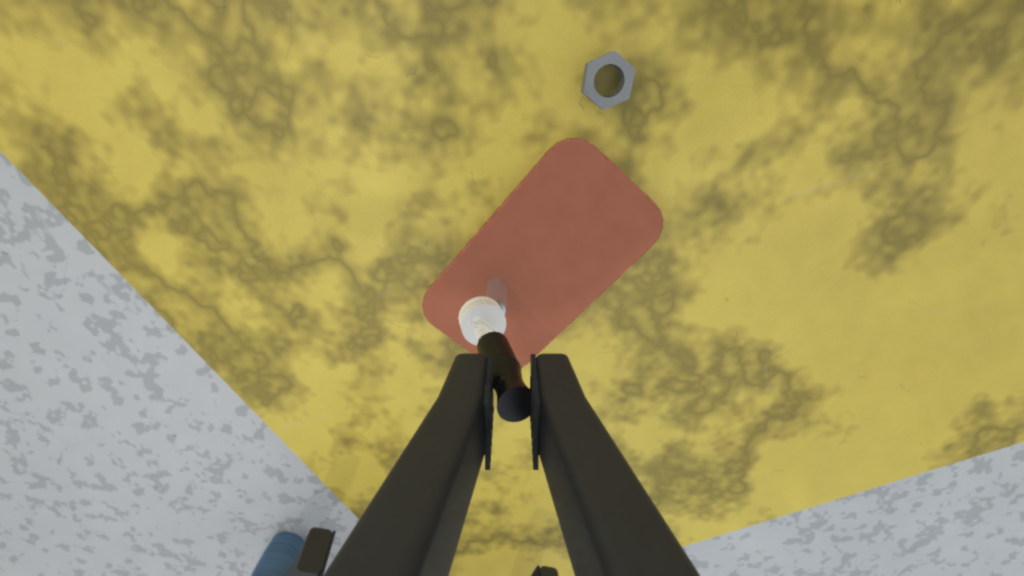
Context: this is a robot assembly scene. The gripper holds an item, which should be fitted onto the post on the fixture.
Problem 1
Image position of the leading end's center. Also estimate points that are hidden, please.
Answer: (480, 316)
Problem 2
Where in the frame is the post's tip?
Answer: (494, 310)
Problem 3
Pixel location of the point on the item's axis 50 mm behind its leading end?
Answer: (511, 390)
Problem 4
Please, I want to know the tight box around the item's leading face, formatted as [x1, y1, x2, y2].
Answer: [458, 296, 501, 335]
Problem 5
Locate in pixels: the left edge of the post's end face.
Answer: (483, 308)
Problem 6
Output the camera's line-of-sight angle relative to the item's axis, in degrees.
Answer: 26°
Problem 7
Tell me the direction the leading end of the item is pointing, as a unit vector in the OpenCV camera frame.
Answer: [-0.23, -0.34, 0.91]
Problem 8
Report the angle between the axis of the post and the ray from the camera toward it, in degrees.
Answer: 28°
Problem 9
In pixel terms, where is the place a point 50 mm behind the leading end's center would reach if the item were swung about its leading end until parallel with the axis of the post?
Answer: (464, 405)
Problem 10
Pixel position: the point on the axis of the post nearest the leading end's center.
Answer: (493, 316)
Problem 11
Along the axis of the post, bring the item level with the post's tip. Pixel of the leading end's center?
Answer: (481, 310)
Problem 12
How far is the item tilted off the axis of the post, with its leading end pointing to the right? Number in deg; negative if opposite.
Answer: -14
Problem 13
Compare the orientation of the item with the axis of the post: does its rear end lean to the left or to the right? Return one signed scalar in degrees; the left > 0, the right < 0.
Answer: -14
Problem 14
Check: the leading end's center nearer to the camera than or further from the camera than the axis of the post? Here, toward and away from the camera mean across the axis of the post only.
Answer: further
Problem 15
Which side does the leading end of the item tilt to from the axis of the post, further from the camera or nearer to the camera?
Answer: further
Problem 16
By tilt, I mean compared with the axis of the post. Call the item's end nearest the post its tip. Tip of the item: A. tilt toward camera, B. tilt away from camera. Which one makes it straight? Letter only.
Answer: A
